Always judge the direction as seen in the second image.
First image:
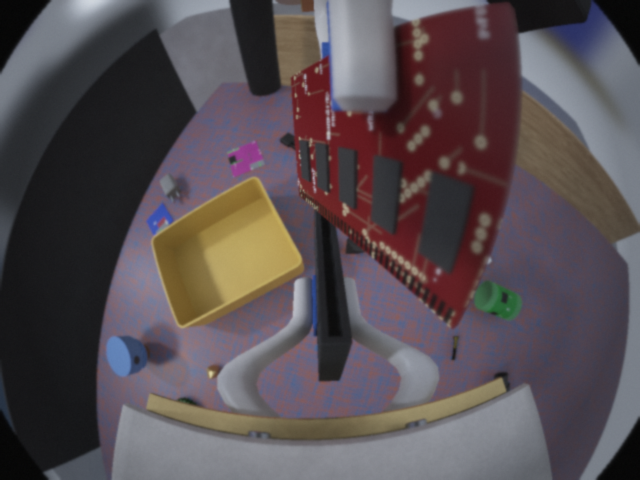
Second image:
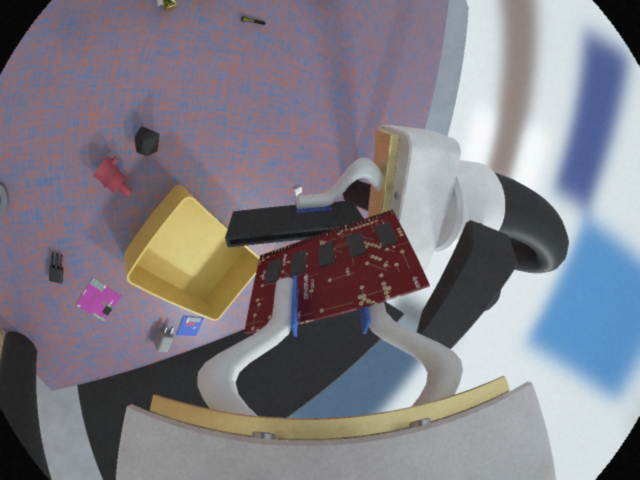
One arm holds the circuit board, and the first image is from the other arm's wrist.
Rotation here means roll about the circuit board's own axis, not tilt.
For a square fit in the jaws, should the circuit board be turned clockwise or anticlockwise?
clockwise
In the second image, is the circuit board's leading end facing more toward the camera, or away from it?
away
